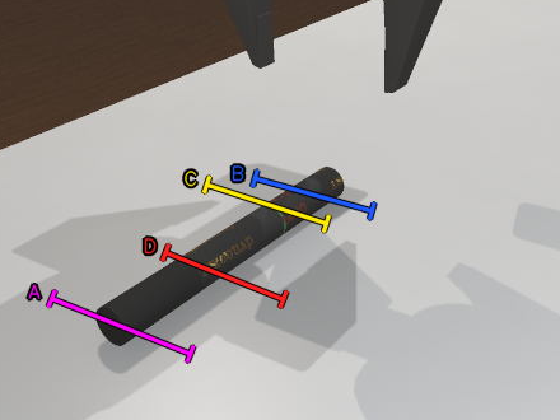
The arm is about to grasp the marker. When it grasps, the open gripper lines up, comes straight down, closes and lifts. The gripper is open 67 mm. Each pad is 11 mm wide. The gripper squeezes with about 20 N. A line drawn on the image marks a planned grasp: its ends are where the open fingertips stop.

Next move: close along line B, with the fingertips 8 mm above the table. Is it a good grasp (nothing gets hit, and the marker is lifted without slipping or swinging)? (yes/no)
yes
